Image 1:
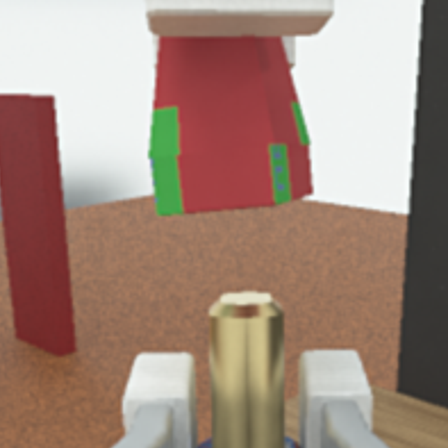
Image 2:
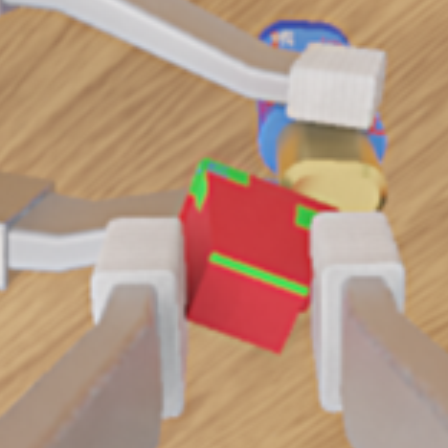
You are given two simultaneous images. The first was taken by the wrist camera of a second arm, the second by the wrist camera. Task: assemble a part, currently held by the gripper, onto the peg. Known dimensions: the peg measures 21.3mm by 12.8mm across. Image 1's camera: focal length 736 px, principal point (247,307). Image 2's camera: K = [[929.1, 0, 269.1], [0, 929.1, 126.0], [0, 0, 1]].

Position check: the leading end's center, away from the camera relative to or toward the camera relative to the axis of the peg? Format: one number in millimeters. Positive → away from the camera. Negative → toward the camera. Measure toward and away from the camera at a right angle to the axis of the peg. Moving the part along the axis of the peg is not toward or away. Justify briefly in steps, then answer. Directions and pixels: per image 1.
Image 1: leading end at (241,204), peg at (246,298)
Image 2: leading end at (254,226), peg at (334,196)
Let g be the gap along the axis, d the offset away from image 1's camera, and s the offset to the right in image 1
s ≈ -0.5 mm
In image 1 it looks 14.2 mm out along the axis: 0.99 g + 0.12 d = 14.2
In image 2 it looks -14.8 mm across the axis (right is positive): 0.96 d - 0.29 s = -14.8
Solving: g = 16.2 mm, d = -15.6 mm
Answer: -15.6
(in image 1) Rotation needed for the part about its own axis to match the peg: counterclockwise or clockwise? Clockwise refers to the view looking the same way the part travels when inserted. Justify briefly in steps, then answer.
Across its leading end, its midline runs from (187,209) to (297,199)
Matched to the peg, that would run from (183,211) to (299,198)
So it's rolled about 17° clockwise
Answer: Counterclockwise
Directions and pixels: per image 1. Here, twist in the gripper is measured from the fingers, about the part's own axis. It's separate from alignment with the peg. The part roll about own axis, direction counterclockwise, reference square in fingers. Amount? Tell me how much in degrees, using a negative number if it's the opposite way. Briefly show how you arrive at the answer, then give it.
Across its leading end, its midline runs from (187,209) to (297,199)
Square in the fingers, that would run from (183,211) to (298,198)
So it's rolled about 22° clockwise
Answer: -22
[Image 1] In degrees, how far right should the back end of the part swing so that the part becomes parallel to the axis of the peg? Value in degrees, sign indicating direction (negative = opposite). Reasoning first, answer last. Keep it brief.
Leading end at (241,204)
20 mm back along its center line: (227,68)
If it were straight, that would be at (239,68)
The difference has a component of 11.8 px left
At about 6.77 px/mm, that's 11.8 / 6.77 = 1.7 mm
Its back end leans asin(1.7 / 20) = 5° that way, so its leading end points right
Answer: 5
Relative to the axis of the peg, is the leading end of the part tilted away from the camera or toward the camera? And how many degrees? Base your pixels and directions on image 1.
3° away
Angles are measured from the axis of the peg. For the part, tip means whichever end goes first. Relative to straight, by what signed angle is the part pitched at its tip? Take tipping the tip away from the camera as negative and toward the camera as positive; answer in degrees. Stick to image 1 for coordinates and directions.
-3°
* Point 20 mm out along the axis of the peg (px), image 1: (244,182)
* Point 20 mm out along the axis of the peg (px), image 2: (345,244)
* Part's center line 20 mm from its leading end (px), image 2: (250,273)
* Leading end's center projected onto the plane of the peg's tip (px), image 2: (253,189)
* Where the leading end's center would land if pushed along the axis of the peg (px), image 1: (243,309)
